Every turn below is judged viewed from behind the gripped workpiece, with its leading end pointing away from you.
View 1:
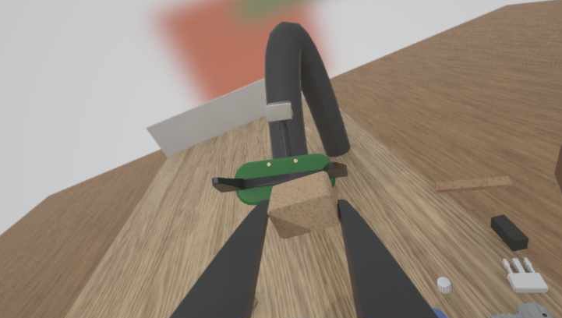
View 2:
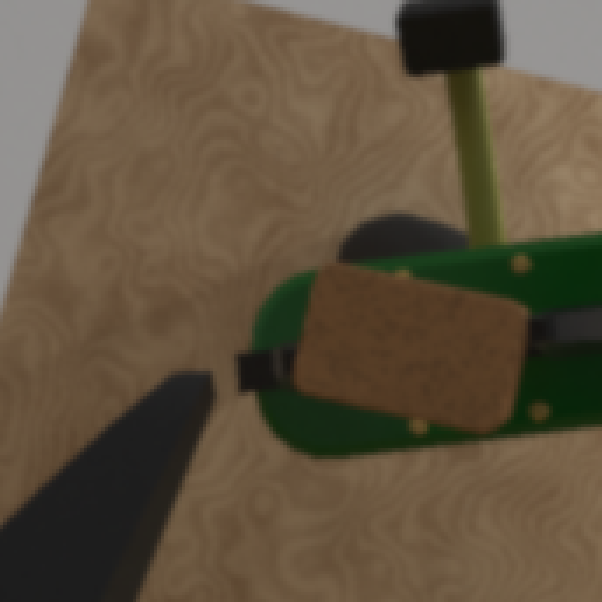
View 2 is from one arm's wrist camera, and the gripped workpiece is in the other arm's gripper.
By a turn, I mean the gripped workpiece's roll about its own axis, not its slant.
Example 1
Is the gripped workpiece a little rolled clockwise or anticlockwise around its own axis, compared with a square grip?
Anticlockwise
